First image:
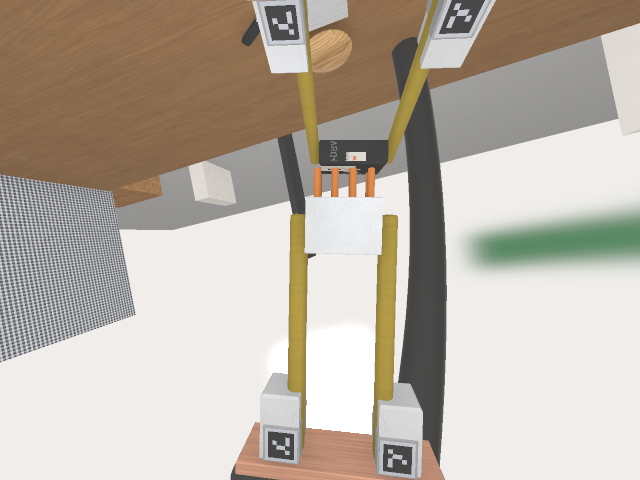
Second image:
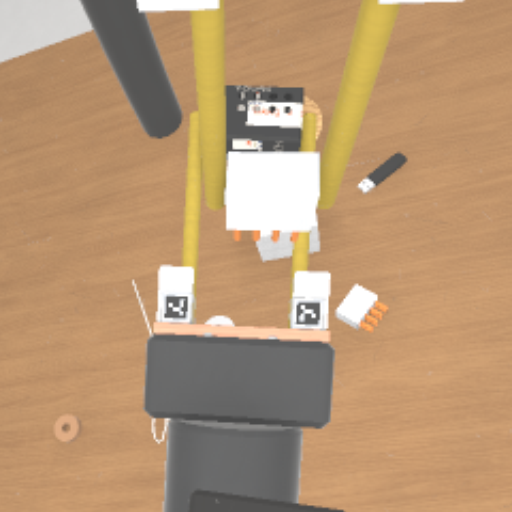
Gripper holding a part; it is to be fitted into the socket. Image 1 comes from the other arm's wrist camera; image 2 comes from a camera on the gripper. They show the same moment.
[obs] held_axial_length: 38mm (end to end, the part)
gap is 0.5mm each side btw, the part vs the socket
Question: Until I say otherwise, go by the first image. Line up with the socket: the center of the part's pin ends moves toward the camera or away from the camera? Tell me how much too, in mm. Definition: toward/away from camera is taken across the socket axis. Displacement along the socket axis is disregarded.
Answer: 89 mm away

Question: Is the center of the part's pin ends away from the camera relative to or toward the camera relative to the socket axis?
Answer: Toward

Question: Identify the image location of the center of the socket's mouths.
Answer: (343, 171)

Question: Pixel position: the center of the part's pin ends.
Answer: (344, 171)

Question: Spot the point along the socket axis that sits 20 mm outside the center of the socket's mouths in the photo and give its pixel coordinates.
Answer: (343, 195)

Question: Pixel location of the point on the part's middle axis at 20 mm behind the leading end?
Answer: (343, 214)

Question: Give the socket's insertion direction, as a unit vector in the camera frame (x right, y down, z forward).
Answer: [0.02, -1.00, -0.03]

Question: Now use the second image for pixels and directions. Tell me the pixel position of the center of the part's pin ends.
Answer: (265, 230)

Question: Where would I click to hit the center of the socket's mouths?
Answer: (264, 101)

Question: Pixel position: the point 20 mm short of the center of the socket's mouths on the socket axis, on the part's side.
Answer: (267, 69)

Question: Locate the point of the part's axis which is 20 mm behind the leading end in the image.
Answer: (269, 202)

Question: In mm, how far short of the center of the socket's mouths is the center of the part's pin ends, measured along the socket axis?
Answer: 24 mm

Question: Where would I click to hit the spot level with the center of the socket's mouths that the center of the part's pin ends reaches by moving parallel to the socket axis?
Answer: (262, 257)

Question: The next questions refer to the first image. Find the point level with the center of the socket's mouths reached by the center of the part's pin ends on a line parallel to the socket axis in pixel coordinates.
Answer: (345, 119)

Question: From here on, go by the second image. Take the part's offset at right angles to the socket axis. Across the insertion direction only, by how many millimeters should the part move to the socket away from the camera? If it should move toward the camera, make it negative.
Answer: +89 mm

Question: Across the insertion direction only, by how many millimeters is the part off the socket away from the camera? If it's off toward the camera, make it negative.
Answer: -89 mm
